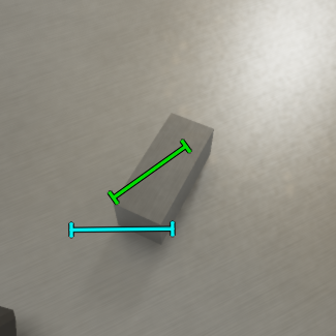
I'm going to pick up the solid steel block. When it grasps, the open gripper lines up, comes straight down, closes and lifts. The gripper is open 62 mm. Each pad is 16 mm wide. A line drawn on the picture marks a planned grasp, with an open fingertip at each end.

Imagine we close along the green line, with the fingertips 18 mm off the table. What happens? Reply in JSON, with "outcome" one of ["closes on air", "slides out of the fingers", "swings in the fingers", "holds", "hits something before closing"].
{"outcome": "hits something before closing"}
